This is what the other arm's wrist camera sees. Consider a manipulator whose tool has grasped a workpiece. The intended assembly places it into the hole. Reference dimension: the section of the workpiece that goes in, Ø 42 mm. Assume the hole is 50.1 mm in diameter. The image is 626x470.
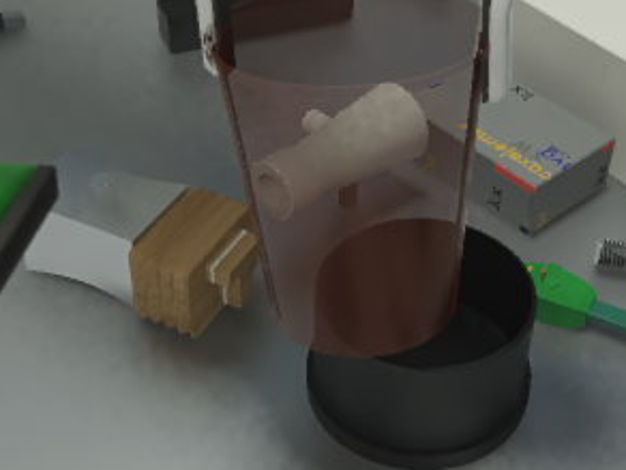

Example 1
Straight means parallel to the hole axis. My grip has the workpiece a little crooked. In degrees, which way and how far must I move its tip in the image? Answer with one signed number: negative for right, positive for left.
4.9°
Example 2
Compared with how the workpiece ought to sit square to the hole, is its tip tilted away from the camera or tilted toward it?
Toward it
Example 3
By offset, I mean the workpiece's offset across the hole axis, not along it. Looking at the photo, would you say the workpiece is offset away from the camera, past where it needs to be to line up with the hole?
No
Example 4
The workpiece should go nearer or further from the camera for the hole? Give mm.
Further, 9.4 mm.
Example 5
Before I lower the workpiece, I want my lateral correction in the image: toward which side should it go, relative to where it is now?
The right.
